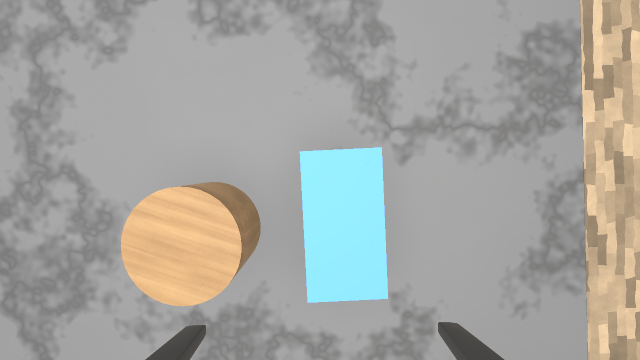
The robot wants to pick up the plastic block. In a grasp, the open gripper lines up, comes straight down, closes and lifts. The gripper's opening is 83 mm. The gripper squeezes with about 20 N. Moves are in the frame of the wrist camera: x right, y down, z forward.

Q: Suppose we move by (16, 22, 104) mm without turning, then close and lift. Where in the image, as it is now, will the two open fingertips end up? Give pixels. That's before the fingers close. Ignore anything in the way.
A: (283, 289) and (403, 287)

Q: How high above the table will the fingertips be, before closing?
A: 24 mm

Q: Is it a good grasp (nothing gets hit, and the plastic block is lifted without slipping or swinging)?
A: Yes.
